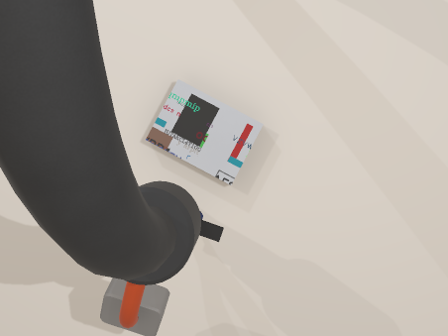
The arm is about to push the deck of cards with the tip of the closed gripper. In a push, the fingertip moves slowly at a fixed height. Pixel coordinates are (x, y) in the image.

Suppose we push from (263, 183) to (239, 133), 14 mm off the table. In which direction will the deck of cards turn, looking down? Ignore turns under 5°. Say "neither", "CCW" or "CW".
CCW

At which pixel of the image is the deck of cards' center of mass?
(205, 132)

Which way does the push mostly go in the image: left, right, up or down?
up
